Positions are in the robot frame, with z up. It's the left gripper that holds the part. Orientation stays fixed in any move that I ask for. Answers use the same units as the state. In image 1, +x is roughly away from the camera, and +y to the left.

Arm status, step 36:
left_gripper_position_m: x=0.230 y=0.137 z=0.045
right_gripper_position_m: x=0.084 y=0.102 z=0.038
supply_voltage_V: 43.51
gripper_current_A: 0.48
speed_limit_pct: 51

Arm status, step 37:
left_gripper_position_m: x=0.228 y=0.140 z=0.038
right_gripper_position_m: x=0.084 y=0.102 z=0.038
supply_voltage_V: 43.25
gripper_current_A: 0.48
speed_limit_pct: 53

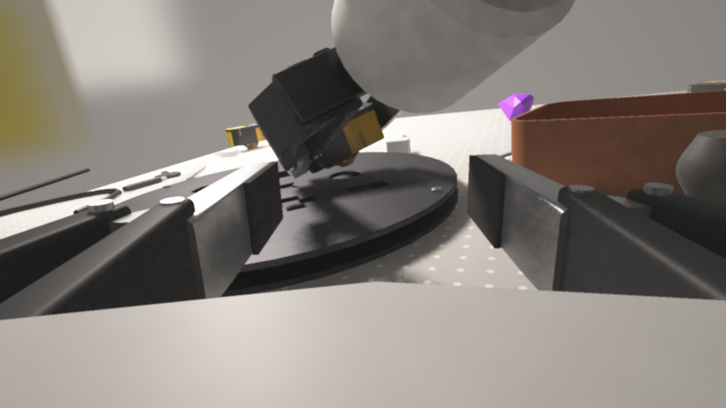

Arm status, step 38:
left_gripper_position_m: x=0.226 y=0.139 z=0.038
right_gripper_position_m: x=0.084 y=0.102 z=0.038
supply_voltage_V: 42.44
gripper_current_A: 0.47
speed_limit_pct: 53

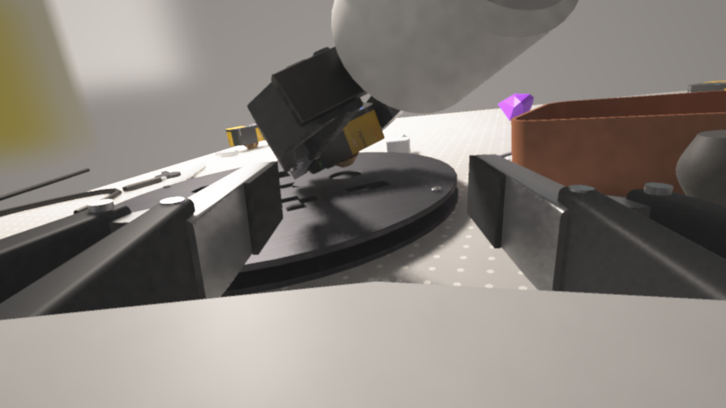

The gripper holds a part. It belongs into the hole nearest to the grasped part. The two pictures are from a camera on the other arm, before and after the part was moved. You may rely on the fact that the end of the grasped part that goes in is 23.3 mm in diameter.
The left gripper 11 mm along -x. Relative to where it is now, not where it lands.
x=-0.011 y=0.000 z=0.000

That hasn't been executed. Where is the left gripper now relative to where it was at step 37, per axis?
x=-0.002 y=-0.001 z=0.000
